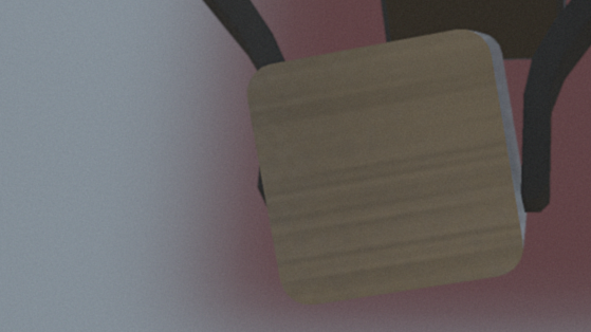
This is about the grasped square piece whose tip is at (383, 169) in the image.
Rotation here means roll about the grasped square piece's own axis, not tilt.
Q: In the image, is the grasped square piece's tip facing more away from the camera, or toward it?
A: Toward
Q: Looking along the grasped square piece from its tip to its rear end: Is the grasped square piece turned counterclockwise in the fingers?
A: Yes
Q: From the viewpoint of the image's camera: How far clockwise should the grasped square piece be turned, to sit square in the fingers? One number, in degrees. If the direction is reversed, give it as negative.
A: 8.8
